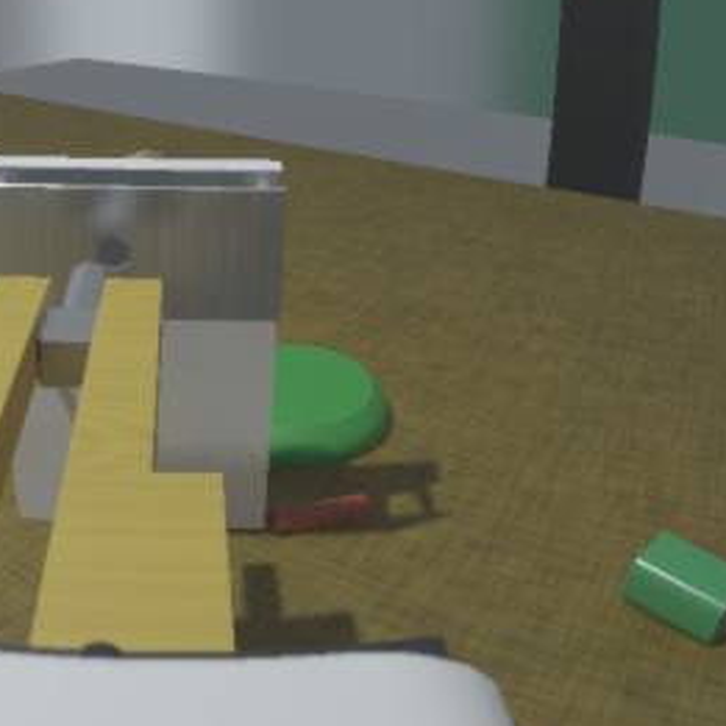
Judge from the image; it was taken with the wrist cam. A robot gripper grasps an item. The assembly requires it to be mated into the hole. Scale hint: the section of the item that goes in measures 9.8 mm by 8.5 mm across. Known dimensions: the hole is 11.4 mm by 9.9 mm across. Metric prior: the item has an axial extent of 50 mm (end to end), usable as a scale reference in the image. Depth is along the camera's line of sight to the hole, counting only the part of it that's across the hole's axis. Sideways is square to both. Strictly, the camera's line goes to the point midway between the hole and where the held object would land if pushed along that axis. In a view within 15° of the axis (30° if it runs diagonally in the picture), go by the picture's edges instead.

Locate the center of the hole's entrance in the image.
[113, 254]
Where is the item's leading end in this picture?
[89, 276]
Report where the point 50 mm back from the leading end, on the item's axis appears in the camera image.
[66, 364]
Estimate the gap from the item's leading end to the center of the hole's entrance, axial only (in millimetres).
17.1 mm
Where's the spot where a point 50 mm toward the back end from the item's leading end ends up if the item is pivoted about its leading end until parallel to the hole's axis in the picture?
[55, 364]
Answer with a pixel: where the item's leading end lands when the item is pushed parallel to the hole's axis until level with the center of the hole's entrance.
[98, 253]
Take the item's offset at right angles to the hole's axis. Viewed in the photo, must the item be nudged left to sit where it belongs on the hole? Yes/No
No
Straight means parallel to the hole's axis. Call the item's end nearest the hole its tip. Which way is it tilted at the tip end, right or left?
left
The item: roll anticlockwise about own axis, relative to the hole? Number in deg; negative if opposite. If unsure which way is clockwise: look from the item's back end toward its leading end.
0
